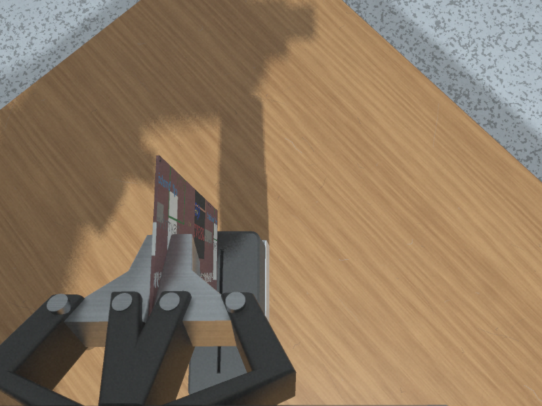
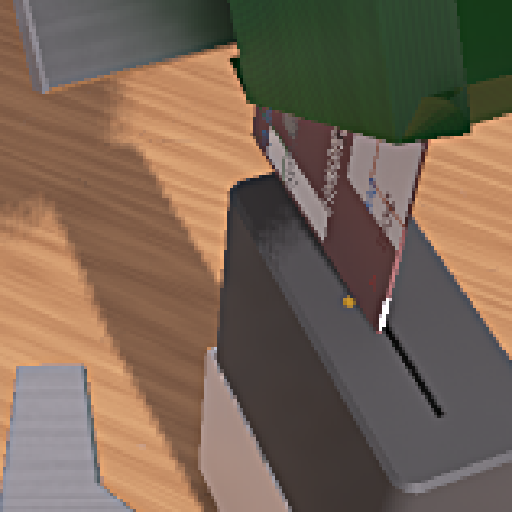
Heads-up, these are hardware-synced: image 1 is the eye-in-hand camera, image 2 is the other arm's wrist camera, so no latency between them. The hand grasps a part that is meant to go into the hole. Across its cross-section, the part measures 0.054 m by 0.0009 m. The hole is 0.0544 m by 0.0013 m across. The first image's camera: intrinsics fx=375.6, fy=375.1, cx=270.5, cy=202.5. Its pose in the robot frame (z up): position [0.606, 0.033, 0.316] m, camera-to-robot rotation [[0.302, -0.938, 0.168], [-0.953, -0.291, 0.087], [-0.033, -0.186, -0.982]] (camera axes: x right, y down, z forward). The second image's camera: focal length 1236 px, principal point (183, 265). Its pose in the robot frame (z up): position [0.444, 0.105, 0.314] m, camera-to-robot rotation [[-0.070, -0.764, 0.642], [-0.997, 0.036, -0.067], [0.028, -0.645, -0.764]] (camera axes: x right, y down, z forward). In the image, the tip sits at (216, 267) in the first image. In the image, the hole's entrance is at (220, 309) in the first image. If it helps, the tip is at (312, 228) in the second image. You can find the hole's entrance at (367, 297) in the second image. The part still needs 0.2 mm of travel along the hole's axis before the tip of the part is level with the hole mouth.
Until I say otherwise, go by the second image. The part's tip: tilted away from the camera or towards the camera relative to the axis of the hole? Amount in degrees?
0°

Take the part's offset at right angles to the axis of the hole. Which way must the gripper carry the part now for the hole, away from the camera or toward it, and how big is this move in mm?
Toward the camera, 14.1 mm.

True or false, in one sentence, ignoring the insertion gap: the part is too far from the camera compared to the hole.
True, it is too far from the camera.
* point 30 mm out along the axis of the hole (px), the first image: (207, 316)
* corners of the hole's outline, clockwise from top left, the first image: (220, 251), (223, 251), (220, 370), (217, 370)
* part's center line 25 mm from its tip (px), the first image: (205, 266)
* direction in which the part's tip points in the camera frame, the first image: [0.03, 0.19, 0.98]
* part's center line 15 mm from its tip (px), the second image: (321, 172)
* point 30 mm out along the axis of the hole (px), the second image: (393, 182)
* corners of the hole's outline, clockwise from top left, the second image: (303, 199), (309, 197), (441, 409), (434, 411)
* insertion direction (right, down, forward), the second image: [-0.03, 0.64, 0.76]
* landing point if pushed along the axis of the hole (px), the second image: (312, 228)
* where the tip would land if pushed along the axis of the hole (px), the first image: (216, 267)
